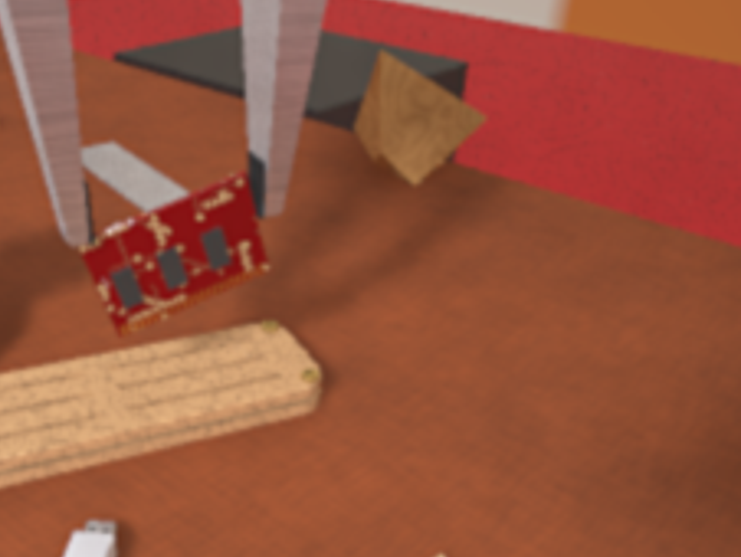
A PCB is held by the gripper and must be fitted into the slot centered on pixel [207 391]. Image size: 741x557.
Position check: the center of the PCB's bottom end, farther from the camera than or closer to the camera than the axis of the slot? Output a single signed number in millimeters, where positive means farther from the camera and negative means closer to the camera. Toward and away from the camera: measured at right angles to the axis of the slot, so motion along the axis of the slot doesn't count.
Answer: +3.9
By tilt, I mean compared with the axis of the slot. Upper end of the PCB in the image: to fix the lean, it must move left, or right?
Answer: right
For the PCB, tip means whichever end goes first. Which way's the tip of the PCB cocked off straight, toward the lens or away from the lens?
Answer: Away
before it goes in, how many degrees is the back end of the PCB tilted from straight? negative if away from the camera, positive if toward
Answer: +12°
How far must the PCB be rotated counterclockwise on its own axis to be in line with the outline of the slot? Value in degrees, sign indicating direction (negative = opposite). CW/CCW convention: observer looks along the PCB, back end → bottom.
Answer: 0
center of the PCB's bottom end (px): [195, 303]
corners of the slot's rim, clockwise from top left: [128, 406], [278, 372], [282, 377], [131, 410]
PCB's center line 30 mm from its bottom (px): [167, 223]
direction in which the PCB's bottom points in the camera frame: [0.18, 0.63, 0.76]
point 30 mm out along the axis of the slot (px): [204, 309]
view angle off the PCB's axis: 50°
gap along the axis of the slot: 30.1 mm
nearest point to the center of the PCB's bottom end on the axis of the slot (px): [204, 309]
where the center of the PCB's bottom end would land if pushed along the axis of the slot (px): [198, 384]
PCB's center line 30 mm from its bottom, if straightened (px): [191, 209]
